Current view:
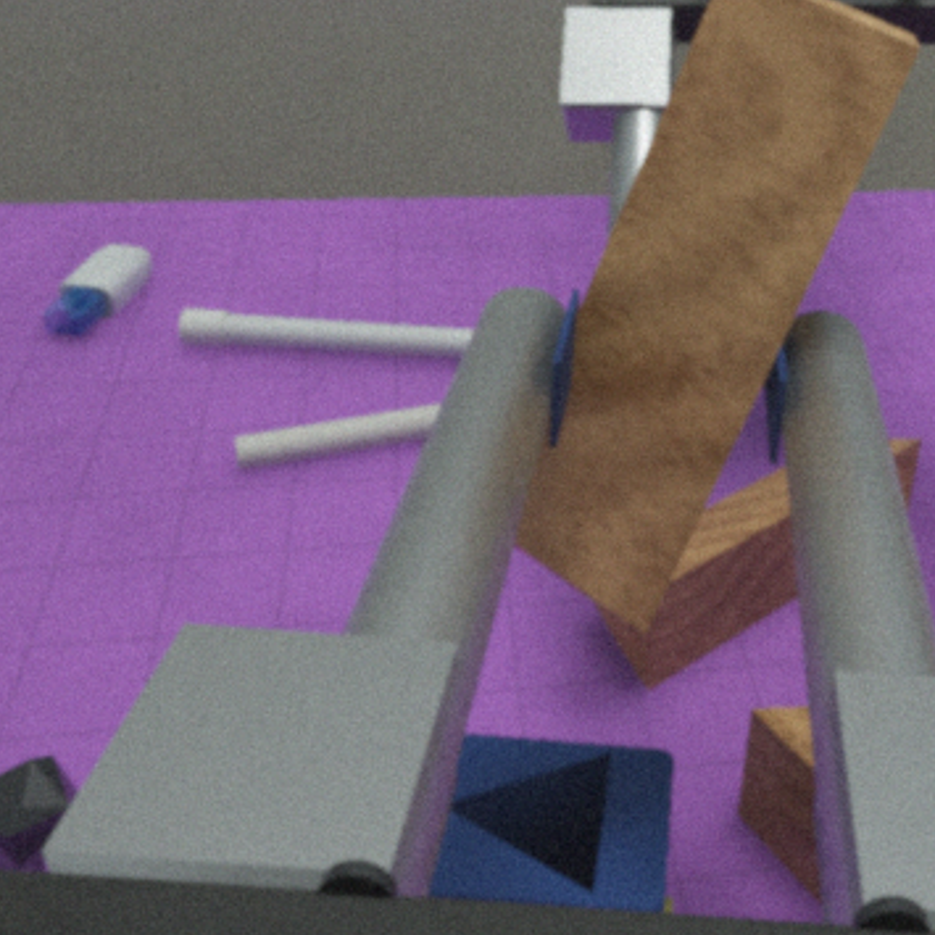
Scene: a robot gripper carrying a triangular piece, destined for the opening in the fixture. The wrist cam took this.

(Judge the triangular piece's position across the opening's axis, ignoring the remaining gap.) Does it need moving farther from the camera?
No.
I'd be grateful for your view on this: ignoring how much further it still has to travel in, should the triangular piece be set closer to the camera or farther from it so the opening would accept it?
closer
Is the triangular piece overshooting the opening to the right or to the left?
right
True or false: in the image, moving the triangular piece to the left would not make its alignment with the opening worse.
True
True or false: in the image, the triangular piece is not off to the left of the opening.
True
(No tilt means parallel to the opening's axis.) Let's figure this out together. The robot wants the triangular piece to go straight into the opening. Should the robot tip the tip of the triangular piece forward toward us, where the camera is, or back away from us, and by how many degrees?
Back away from us, 7 degrees.
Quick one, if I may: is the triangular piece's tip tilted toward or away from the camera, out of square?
Toward
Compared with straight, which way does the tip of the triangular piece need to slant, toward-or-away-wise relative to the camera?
Away from the camera
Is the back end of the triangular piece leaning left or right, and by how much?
Right, 19°
